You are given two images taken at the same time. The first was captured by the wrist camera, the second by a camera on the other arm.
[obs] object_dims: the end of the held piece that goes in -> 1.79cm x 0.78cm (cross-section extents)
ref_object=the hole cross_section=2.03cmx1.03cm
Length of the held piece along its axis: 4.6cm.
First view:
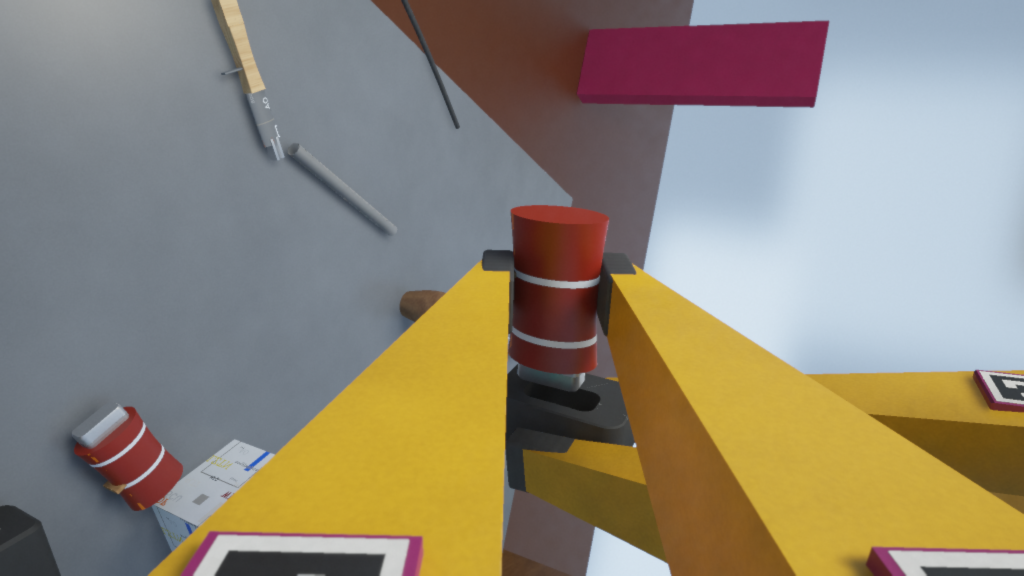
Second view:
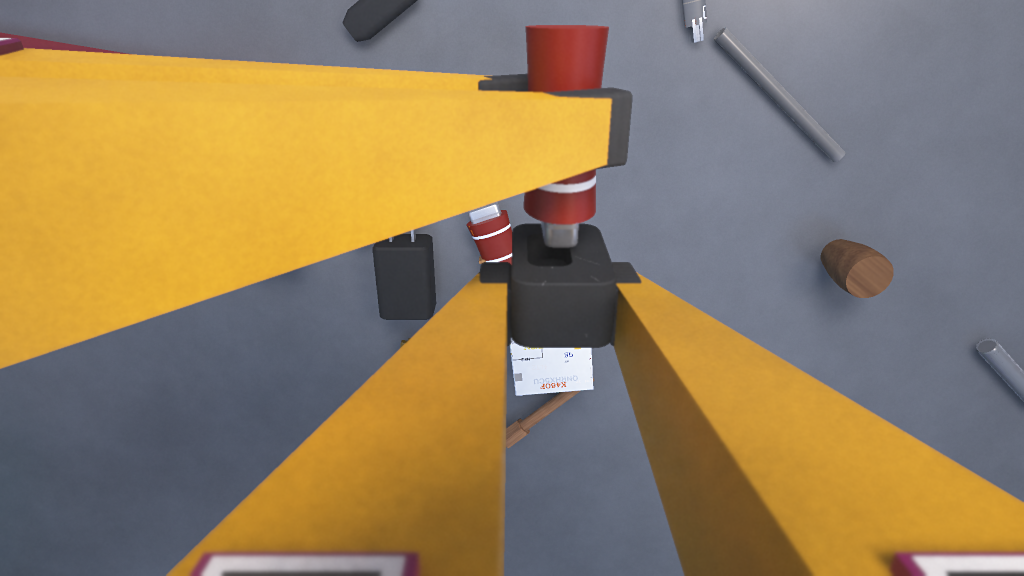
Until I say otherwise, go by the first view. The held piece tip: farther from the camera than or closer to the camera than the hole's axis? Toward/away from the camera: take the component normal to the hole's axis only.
Farther
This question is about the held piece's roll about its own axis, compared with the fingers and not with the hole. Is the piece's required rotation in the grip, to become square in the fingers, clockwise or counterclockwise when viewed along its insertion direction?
Counterclockwise
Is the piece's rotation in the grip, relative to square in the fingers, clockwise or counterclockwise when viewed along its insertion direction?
Clockwise
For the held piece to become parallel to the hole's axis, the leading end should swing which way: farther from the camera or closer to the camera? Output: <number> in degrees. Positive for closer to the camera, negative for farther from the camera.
0
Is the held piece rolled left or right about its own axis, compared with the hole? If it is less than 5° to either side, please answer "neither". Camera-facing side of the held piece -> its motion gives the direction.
neither
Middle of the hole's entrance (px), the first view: (561, 394)
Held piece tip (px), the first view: (550, 379)
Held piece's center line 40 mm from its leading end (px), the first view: (557, 238)
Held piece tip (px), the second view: (558, 234)
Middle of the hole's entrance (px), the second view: (548, 249)
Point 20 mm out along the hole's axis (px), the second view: (551, 166)
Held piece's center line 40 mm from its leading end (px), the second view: (565, 58)
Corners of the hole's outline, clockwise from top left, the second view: (526, 233), (566, 233), (573, 266), (527, 266)
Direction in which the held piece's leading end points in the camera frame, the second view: [0.00, 0.90, 0.45]
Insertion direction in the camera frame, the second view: [0.00, 0.89, 0.45]
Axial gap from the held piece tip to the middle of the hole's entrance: 2.1 mm
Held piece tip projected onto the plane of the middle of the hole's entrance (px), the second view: (557, 242)
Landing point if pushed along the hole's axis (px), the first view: (550, 385)
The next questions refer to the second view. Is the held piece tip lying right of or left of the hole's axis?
Right
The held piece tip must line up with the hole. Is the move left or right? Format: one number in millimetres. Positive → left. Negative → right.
2.2
